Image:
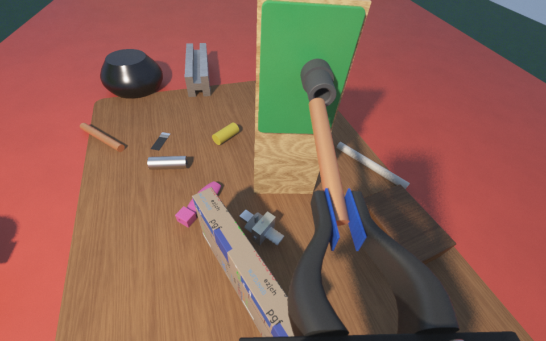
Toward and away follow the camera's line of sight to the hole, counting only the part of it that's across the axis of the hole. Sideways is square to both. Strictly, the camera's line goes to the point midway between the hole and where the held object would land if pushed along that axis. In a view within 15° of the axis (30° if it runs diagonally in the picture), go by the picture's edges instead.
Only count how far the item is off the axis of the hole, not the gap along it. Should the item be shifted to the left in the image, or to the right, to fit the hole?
It should be shifted to the right.

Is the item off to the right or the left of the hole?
It's off to the left.

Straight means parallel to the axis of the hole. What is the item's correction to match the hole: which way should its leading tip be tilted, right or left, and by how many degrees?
Left, 4 degrees

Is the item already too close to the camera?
Yes

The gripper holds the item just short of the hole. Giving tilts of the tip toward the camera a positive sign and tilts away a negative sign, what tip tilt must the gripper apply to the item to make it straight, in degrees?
-13°

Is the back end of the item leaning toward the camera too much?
No
